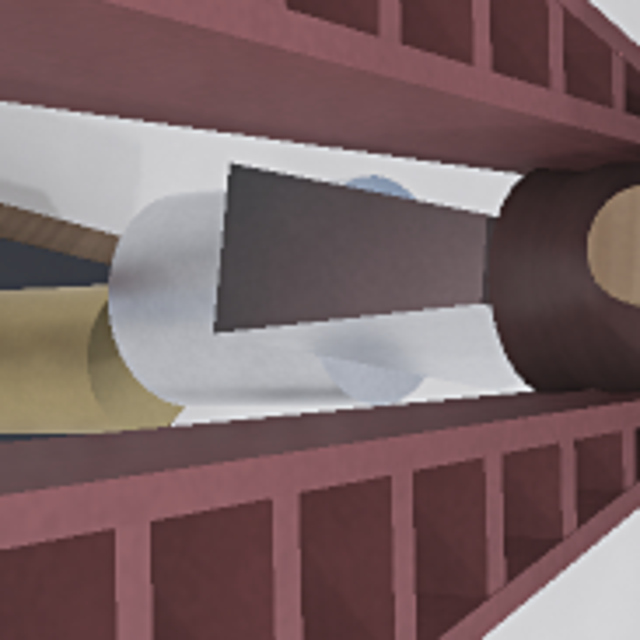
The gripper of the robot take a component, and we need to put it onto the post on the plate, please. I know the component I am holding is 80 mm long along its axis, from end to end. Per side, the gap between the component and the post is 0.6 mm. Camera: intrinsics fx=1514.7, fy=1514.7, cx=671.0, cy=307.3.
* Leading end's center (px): [190, 299]
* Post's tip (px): [144, 358]
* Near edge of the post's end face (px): [87, 361]
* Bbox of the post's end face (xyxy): [87, 283, 197, 433]
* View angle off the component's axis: 45 degrees
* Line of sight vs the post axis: 46 degrees
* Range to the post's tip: 17.2 cm
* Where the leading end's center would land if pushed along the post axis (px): [132, 301]

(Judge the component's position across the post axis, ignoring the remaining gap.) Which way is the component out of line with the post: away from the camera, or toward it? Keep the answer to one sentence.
It is out of line toward the camera.

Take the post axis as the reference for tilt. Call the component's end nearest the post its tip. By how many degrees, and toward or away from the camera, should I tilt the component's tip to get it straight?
3 degrees, toward the camera.

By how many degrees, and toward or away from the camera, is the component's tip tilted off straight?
3 degrees, away from the camera.

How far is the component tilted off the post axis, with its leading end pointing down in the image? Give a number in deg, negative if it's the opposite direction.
0
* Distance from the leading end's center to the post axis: 6 mm
